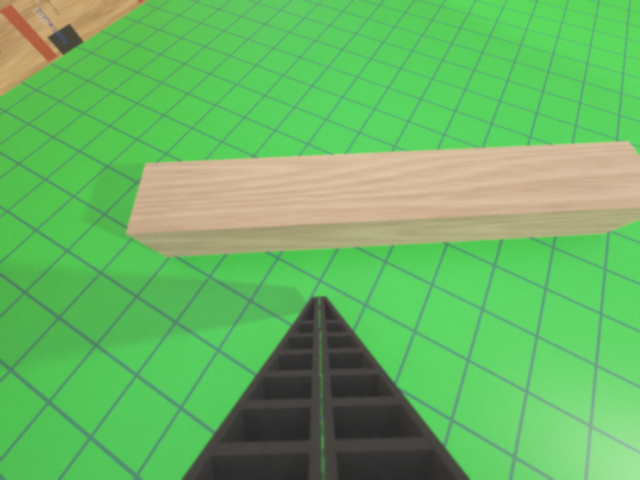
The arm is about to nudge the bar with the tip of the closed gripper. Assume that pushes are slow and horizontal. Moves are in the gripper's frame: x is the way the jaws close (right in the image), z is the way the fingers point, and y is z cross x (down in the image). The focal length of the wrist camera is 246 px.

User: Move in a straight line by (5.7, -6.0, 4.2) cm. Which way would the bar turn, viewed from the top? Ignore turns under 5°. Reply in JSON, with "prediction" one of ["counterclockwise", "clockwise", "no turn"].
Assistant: {"prediction": "no turn"}

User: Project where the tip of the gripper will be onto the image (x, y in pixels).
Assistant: (411, 178)

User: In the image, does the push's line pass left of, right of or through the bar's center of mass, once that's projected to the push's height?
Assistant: Through it
